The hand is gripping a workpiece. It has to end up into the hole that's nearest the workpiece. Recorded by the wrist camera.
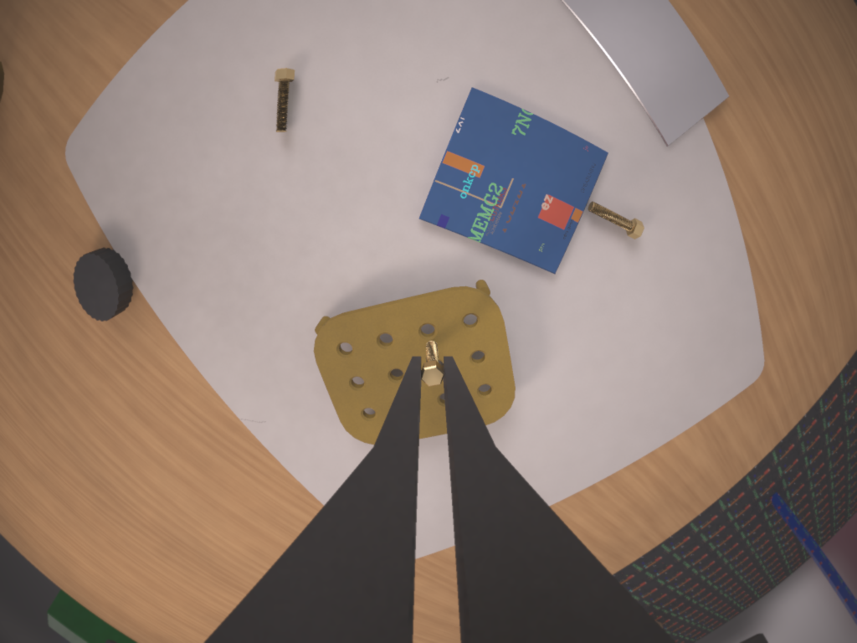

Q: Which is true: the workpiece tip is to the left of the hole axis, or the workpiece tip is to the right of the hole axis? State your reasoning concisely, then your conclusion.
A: Tip at (431, 345), hole at (427, 331)
Gap along the axis ≈ 1.5 mm
Pushed straight in, it lands at (431, 344)
Its miss has a component of 3.8 px to the right
Scale that way ≈ 2.38 px/mm
Offset = 3.8 / 2.38 = 1.6 mm
Answer: Right
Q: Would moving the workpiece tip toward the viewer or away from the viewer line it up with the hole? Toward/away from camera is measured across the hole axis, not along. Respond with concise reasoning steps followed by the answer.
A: Tip at (431, 345), hole at (427, 331)
Gap along the axis ≈ 1.5 mm
Pushed straight in, it lands at (431, 344)
Its miss has a component of 12.6 px away from the viewer
Scale that way ≈ 2.17 px/mm
Offset = 12.6 / 2.17 = 5.8 mm
Answer: Toward
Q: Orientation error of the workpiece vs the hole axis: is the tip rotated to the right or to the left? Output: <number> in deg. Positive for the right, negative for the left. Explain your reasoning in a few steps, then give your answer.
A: Tip at (431, 345)
20 mm back along its center line: (432, 367)
If it were straight, that would be at (432, 368)
The difference has a component of 0.1 px to the right
At about 2.67 px/mm, that's 0.1 / 2.67 = 0.0 mm
Its tail end leans asin(0.0 / 20) = 0° that way
Answer: 0
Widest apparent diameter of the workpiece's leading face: 11 px
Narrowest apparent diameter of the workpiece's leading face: 10 px
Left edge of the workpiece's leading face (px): (426, 345)
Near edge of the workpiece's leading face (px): (431, 340)
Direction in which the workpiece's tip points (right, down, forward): [0.00, -0.35, 0.94]
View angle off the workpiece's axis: 24 degrees
